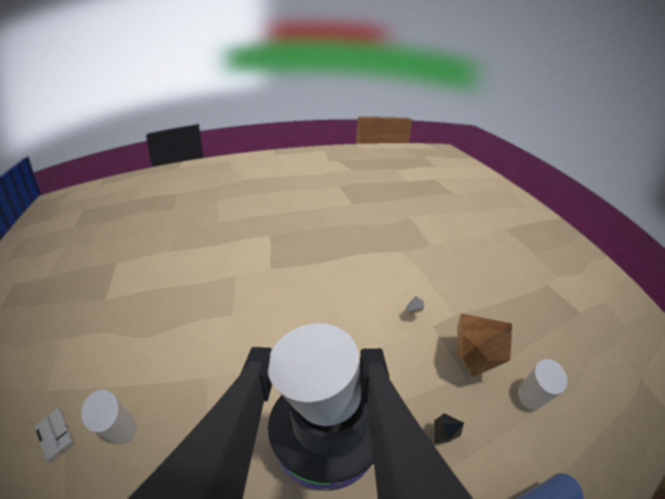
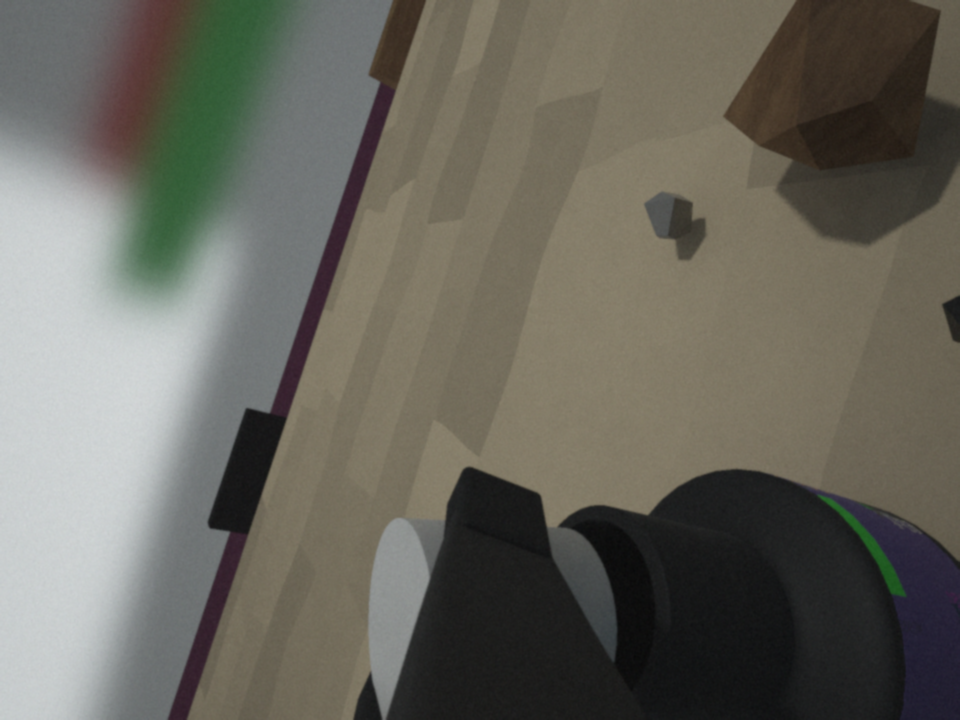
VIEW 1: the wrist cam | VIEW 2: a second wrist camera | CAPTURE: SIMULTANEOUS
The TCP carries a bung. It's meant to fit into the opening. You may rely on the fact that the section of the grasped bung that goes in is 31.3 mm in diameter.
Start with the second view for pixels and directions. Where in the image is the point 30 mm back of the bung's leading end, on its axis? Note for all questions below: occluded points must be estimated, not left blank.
[408, 624]
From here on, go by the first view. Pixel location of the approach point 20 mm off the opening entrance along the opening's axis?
[331, 380]
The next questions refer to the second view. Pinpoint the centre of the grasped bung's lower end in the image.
[567, 611]
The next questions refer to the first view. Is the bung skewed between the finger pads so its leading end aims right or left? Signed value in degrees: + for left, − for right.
-10
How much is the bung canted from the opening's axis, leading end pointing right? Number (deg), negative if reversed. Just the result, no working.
12
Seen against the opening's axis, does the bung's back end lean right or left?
left
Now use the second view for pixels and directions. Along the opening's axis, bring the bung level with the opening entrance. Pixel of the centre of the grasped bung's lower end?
[586, 613]
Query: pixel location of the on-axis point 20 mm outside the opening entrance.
[498, 597]
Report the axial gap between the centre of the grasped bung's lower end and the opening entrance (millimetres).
4 mm
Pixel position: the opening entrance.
[588, 609]
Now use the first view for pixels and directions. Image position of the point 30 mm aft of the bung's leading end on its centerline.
[313, 362]
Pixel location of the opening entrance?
[330, 399]
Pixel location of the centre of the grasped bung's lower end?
[328, 395]
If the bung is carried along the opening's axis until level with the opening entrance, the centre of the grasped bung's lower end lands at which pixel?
[327, 399]
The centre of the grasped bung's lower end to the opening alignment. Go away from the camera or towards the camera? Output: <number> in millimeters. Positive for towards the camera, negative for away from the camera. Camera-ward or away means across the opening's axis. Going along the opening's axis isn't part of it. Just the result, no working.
0
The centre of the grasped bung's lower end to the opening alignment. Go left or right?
right
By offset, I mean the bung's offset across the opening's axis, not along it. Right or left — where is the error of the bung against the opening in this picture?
Left
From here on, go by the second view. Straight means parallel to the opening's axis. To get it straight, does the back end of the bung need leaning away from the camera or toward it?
Toward the camera
